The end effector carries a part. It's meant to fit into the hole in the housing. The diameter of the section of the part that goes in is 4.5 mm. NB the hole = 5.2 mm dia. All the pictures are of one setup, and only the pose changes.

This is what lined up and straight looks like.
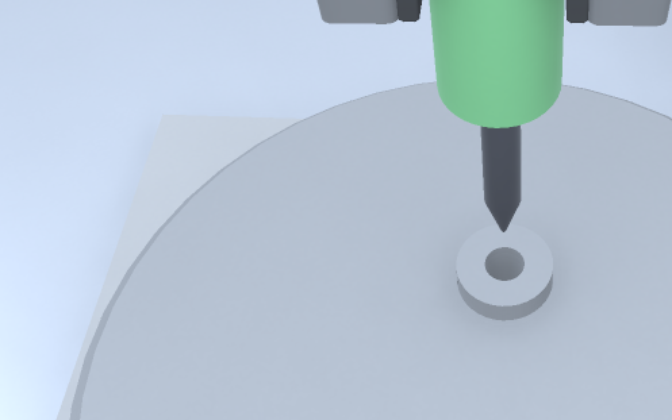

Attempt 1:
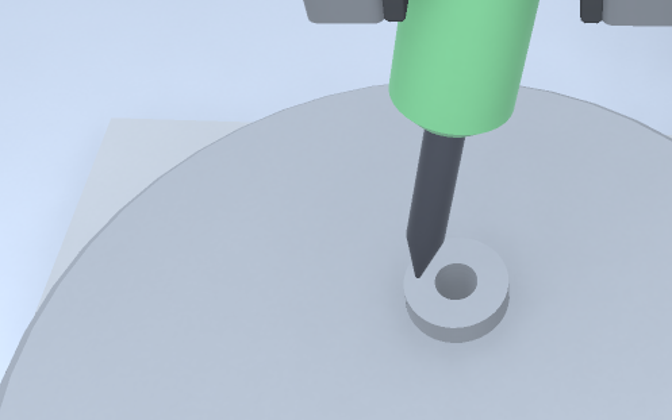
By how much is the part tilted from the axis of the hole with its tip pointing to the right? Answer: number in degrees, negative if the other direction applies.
-12

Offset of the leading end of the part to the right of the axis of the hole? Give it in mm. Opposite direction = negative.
-5
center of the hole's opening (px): (456, 281)

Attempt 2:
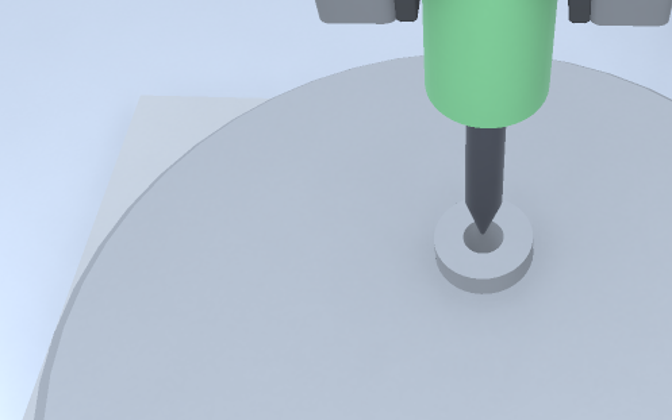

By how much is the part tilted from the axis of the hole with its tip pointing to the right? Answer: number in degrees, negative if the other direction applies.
-3

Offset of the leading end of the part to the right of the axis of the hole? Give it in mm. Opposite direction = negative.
0

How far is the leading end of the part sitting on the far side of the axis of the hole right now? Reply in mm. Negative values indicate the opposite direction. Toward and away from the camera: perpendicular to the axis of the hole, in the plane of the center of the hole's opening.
-1
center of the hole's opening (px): (483, 236)

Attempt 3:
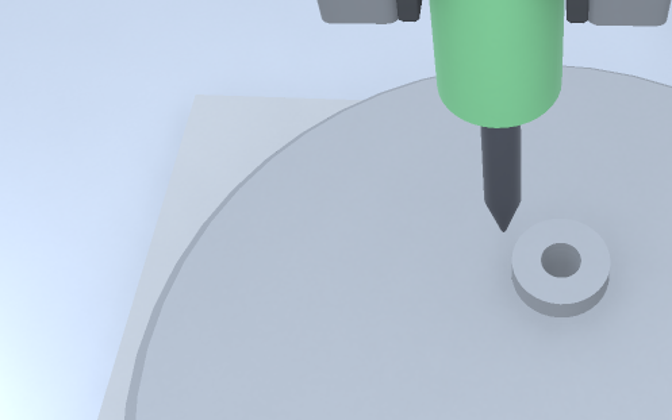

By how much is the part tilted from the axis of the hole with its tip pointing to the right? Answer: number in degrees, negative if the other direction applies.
0

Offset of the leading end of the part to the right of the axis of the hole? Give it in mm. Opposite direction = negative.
-7

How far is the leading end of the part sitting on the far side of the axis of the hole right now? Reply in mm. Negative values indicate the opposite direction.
1
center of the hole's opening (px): (561, 260)

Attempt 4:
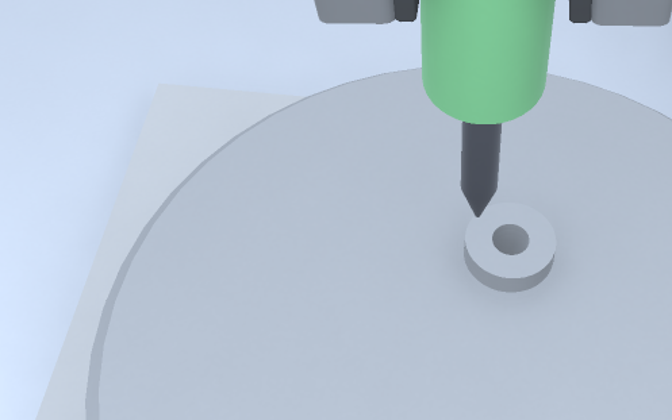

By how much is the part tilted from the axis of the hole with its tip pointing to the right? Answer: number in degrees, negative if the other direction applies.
2

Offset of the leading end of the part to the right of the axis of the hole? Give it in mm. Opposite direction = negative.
-5

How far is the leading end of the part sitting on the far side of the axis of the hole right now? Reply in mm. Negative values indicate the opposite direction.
-6
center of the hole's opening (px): (510, 239)

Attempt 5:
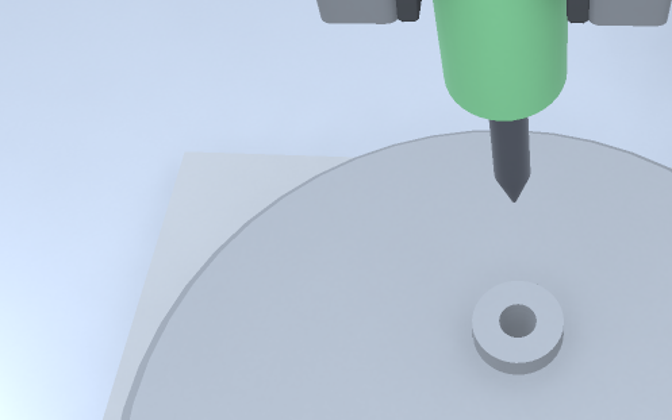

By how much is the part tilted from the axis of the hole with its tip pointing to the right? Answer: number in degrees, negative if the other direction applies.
1

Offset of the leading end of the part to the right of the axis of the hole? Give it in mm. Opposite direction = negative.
0

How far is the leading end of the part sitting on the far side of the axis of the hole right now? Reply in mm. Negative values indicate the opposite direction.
6
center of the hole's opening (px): (517, 320)

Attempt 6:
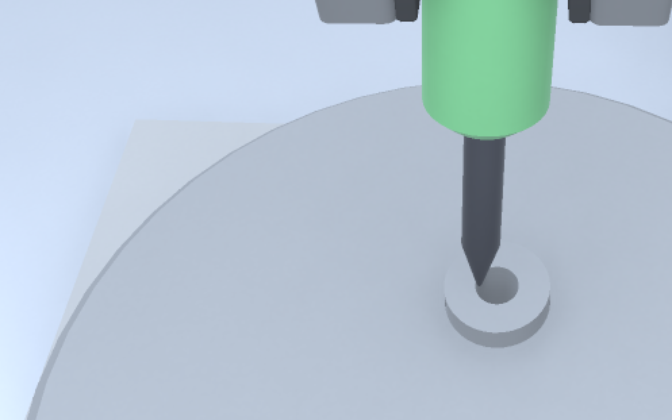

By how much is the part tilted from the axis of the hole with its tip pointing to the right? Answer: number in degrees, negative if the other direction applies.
-4

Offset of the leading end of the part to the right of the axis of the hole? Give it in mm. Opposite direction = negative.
-2

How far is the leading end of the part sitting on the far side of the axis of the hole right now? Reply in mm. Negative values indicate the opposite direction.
0
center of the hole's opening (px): (497, 285)

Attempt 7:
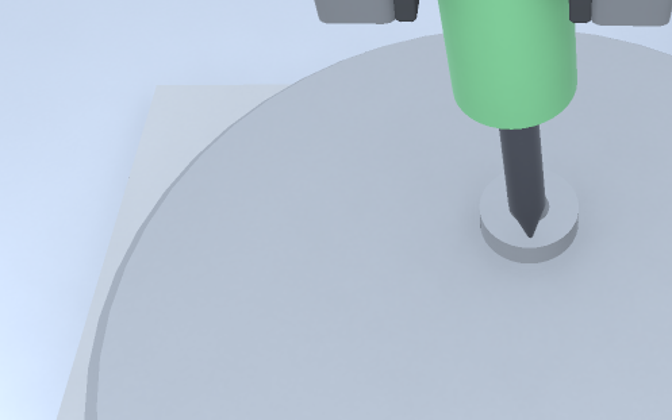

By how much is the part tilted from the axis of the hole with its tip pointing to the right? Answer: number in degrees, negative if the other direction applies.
4

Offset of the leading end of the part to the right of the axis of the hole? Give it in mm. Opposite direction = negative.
0

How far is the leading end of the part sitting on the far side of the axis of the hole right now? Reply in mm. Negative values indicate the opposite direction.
-5
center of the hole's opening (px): (529, 206)
